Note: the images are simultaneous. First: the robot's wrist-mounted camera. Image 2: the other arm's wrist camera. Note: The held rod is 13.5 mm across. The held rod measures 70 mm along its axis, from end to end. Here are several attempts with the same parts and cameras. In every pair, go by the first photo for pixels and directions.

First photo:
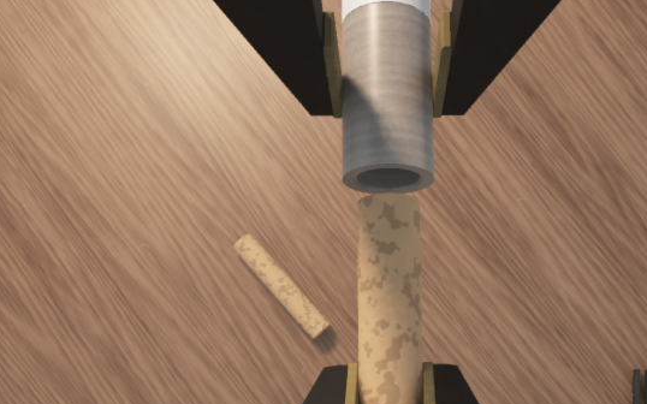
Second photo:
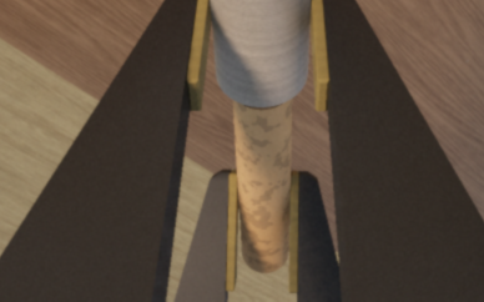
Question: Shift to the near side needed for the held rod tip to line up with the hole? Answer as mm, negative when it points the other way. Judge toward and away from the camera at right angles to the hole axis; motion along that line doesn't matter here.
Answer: 0.0
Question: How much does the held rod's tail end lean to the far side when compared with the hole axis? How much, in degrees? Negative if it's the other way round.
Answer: 0
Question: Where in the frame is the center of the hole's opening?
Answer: [388, 180]

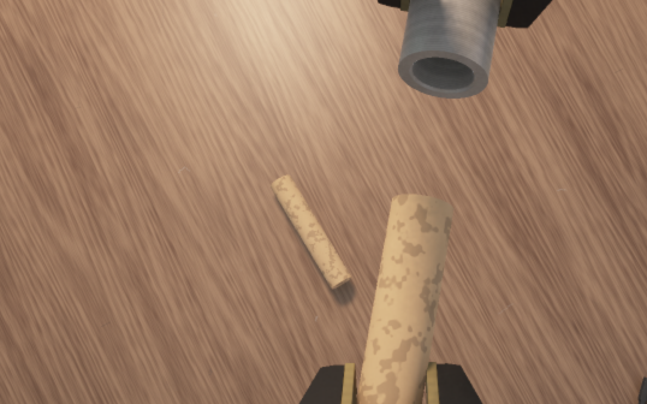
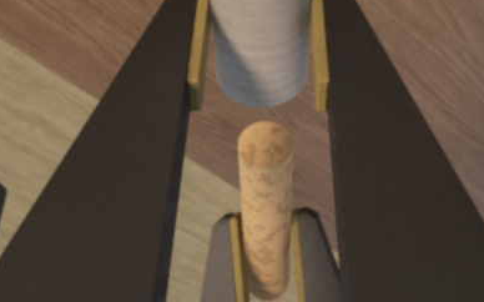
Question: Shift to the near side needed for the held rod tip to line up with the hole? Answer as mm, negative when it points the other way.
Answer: 2.0
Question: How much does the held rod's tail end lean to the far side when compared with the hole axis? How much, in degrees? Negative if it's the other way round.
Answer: 2
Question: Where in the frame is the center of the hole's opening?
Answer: [442, 76]

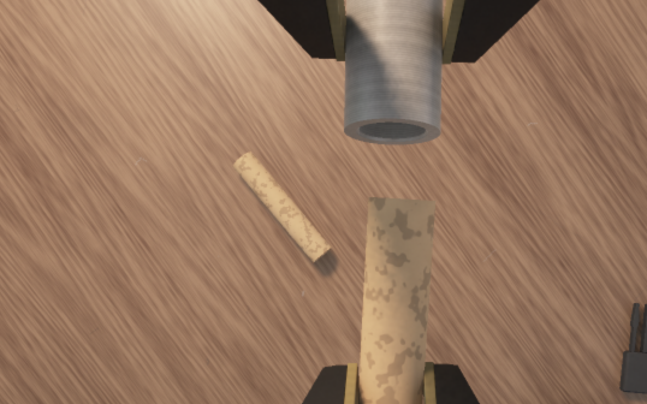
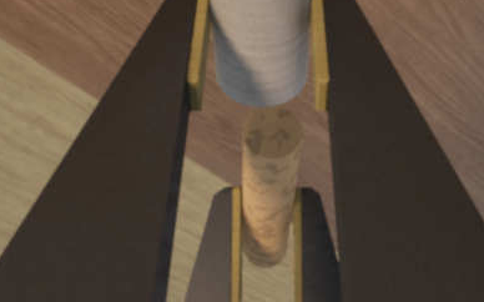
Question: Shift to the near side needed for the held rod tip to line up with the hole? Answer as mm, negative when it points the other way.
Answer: -4.8
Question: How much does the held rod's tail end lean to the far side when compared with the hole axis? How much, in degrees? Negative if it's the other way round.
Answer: 9
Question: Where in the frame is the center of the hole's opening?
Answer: [392, 132]

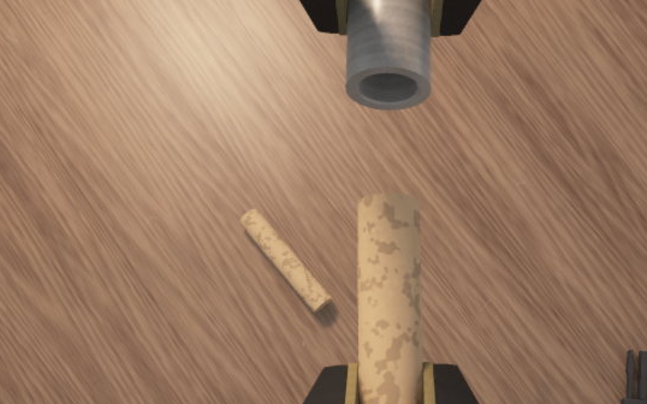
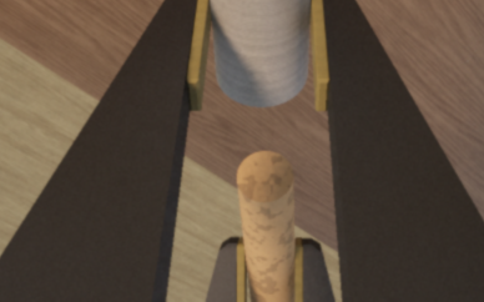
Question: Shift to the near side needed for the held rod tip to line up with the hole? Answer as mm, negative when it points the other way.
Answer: -6.2
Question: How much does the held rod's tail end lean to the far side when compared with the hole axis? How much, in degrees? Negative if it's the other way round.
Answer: 2
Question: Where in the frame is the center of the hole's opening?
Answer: [388, 89]

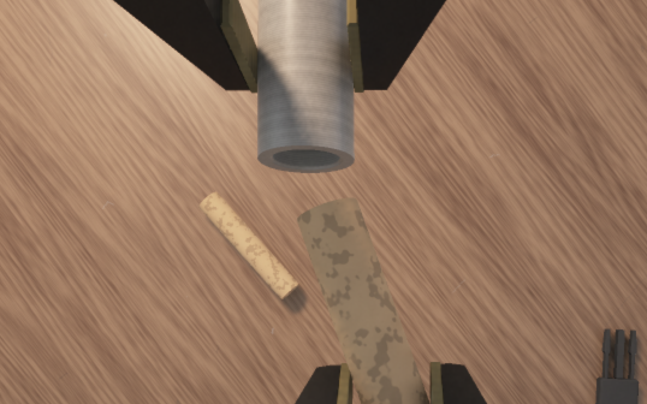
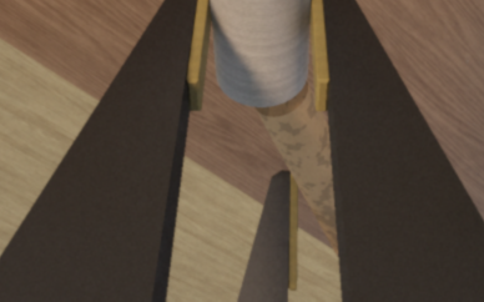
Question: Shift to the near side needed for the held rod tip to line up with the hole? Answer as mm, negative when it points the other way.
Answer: 1.9
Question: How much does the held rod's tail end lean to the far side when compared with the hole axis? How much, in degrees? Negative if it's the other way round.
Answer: -2
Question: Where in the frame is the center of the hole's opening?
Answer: [306, 160]

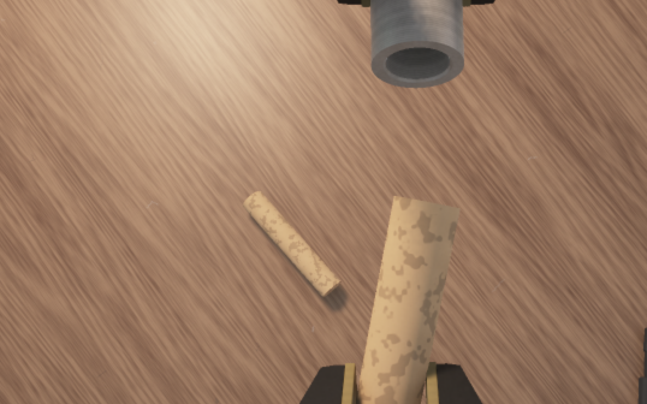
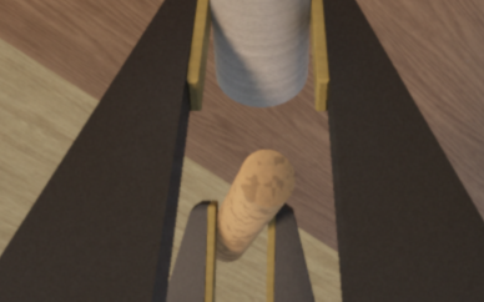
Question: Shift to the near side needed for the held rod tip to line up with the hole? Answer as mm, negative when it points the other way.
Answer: -5.2
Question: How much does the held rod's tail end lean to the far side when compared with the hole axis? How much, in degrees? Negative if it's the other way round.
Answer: 17
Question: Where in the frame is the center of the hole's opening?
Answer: [417, 66]
